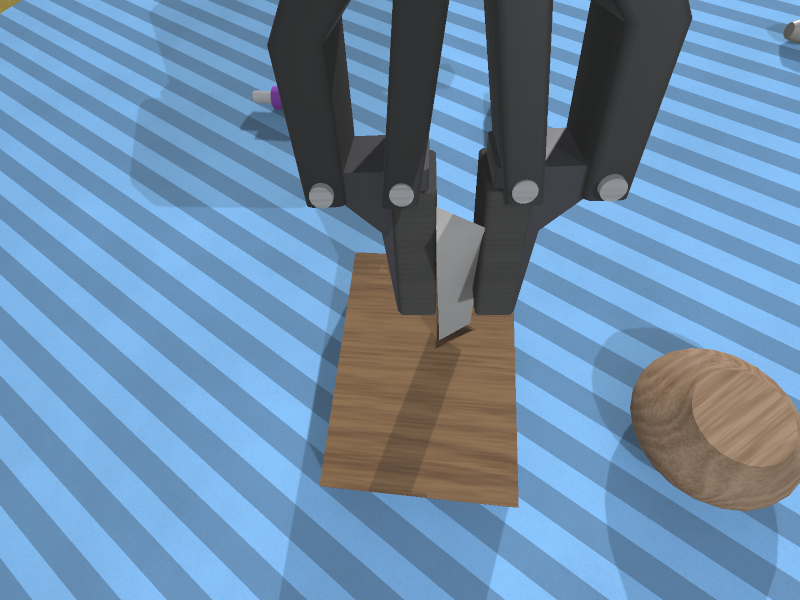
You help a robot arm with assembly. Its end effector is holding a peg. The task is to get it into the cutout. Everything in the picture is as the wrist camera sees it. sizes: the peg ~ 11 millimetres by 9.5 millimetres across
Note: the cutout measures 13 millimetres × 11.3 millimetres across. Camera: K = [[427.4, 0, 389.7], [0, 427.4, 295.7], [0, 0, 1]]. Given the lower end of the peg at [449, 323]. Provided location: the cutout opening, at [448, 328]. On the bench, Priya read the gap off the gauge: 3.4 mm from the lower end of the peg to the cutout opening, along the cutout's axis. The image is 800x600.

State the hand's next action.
Twist the peg 3° clockwise, as seen from its top. Then guide it straight in.
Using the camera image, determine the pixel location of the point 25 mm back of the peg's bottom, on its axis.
[450, 288]
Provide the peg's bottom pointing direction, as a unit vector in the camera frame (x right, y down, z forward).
[0.11, 0.41, 0.90]
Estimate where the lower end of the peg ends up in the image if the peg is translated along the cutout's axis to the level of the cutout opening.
[448, 327]
